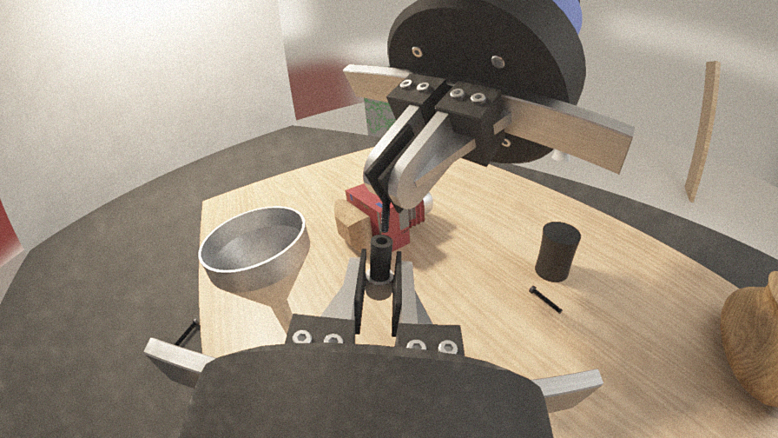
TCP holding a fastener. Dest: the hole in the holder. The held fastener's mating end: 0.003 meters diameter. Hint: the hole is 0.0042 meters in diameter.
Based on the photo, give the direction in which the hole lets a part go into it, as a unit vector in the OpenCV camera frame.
[-0.06, 0.85, 0.52]
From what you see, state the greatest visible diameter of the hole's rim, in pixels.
12 px
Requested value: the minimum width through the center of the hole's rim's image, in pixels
7 px
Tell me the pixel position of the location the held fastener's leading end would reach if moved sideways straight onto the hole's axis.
x=381, y=239
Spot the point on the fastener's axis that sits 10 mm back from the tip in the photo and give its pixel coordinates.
x=386, y=206
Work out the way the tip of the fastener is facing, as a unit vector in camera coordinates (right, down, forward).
[-0.06, 0.85, 0.52]
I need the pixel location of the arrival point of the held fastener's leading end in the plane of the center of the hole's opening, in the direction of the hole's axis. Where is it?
x=384, y=232
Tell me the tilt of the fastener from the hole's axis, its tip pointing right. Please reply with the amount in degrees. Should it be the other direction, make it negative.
0
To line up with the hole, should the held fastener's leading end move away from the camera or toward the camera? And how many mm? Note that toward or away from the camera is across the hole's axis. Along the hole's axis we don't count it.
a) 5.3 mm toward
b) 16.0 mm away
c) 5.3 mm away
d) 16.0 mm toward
a
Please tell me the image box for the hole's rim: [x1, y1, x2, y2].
[375, 237, 387, 244]
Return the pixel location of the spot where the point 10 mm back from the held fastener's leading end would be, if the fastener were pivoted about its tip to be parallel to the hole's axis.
x=386, y=206
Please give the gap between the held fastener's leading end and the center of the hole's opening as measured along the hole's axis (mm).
0.6 mm
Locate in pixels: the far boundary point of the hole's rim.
x=382, y=237
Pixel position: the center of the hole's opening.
x=381, y=240
